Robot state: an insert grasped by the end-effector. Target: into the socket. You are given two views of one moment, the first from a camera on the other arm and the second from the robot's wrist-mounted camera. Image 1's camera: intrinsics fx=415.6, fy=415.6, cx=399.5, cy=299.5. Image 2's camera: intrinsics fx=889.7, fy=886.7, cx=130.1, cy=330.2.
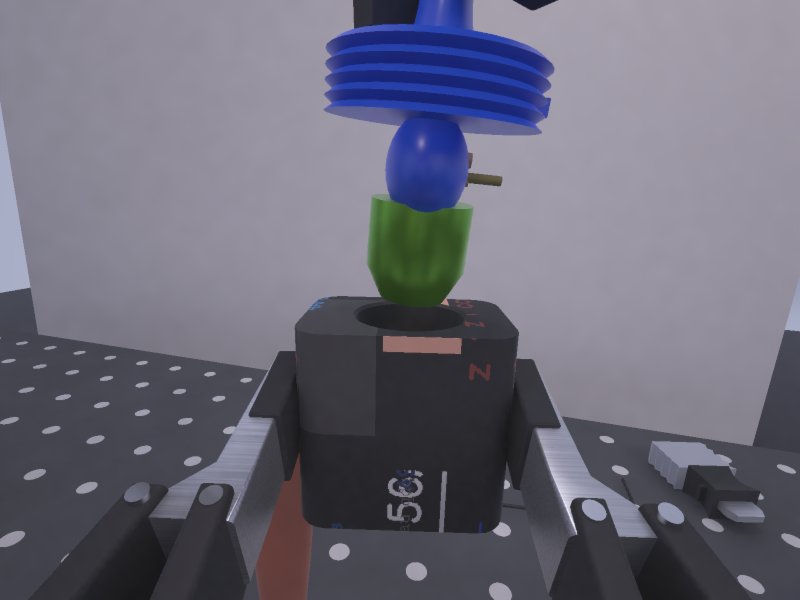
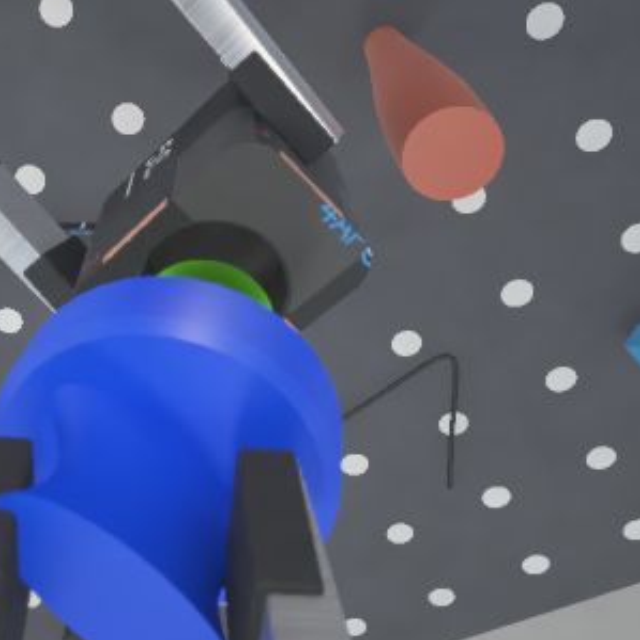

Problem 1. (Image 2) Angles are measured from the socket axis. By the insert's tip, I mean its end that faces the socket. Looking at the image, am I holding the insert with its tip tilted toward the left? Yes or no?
No
